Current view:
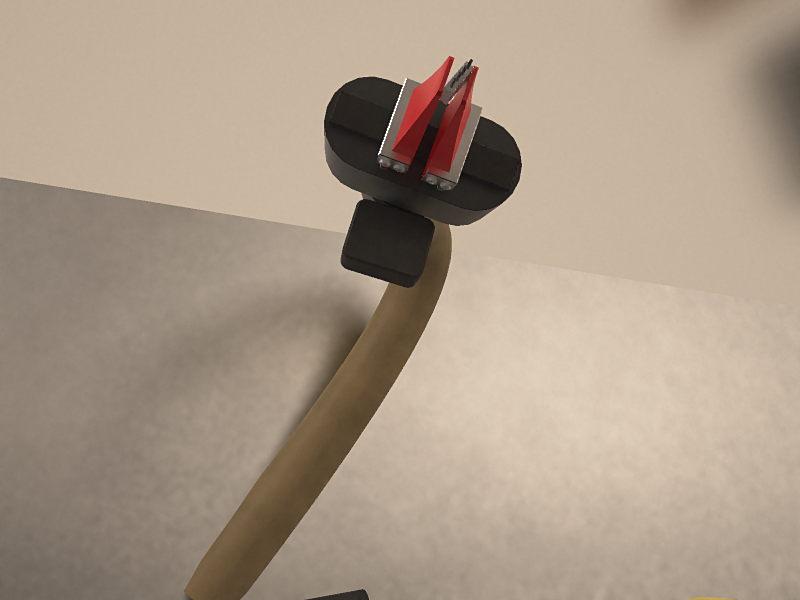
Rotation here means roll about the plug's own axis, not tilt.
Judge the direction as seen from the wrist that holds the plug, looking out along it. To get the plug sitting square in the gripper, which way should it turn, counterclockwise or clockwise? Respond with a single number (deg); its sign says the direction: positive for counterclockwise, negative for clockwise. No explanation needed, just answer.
-21

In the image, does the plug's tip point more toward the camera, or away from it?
toward

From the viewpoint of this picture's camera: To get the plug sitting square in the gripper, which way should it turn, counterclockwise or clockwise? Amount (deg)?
counterclockwise, 21 deg
